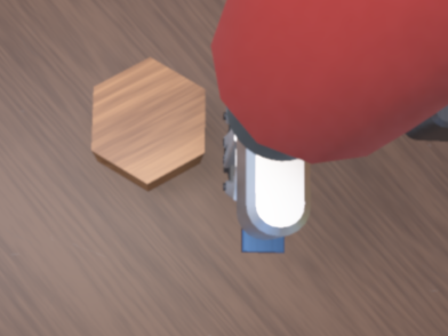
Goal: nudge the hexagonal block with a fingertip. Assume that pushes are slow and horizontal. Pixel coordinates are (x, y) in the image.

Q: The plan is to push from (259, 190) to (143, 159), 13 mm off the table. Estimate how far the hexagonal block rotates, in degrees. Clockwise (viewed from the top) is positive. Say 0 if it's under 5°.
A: 17
